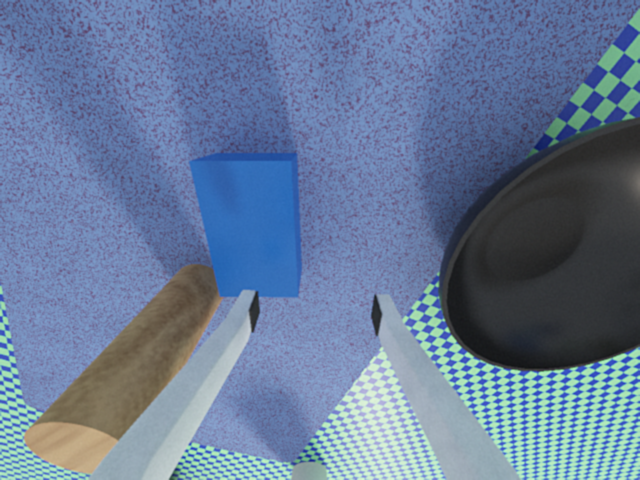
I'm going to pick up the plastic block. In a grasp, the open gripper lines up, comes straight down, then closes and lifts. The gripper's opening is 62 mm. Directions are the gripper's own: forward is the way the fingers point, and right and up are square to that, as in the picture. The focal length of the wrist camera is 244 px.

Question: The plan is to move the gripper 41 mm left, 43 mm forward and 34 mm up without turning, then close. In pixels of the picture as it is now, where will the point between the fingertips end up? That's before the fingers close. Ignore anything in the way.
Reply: [255, 214]

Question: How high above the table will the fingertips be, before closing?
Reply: 19 mm

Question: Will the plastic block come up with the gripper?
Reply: Yes

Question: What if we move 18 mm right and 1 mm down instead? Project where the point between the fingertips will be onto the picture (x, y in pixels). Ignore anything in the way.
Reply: [348, 306]

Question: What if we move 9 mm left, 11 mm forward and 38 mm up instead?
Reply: [301, 231]

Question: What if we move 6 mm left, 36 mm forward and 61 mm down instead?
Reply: [307, 332]

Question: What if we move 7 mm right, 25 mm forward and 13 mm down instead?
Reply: [326, 293]

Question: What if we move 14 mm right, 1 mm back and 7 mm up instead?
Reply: [342, 295]

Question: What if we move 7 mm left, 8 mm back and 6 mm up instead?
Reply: [301, 304]

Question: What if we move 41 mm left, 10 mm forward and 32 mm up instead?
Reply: [239, 241]
